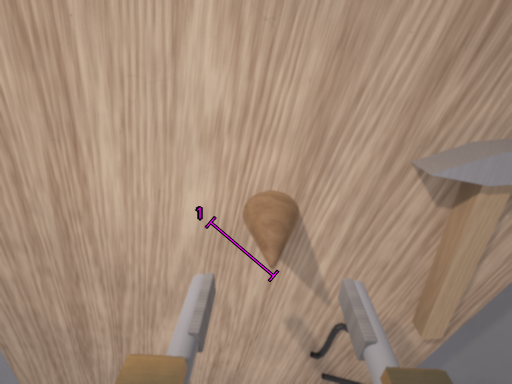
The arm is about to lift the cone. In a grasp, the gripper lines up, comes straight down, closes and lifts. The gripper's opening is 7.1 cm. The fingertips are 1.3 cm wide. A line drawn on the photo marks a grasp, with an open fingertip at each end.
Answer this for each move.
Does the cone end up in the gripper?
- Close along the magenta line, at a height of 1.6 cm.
No.
